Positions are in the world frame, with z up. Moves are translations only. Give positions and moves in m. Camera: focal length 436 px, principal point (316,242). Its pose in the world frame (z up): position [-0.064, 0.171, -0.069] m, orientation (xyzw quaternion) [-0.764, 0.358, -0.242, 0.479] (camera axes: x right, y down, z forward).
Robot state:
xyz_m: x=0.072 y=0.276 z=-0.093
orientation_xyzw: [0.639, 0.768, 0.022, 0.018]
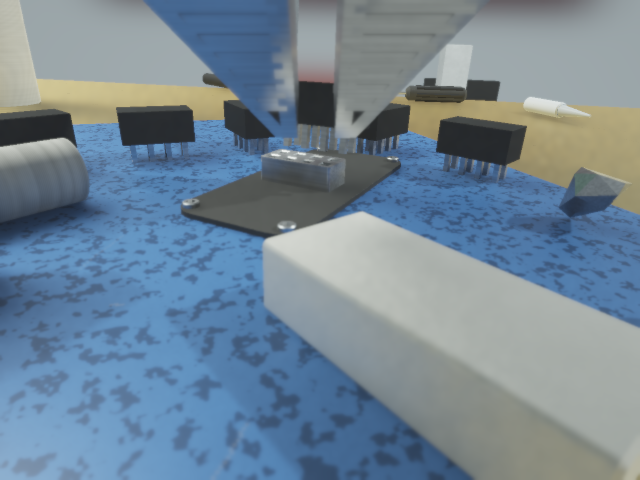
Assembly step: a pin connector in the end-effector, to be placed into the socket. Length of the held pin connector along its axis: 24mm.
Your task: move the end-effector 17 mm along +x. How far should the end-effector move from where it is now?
x=0.017 y=0.000 z=0.000
